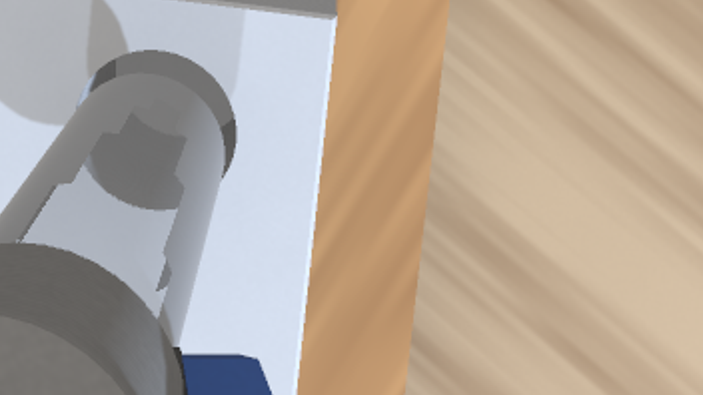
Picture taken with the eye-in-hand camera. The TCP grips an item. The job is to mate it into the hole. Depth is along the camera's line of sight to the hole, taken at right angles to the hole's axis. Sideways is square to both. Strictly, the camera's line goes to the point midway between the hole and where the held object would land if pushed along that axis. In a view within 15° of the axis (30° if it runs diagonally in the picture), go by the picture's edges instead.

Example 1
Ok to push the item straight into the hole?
Yes. It's lined up and straight, so slide it straight in.
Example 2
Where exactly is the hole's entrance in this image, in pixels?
[154, 130]
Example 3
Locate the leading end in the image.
[146, 148]
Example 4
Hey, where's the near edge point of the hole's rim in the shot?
[187, 58]
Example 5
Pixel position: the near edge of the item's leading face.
[175, 86]
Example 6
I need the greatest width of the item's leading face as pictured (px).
143 px
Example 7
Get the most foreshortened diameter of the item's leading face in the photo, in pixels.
134 px
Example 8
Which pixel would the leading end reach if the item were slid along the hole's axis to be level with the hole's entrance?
[153, 132]
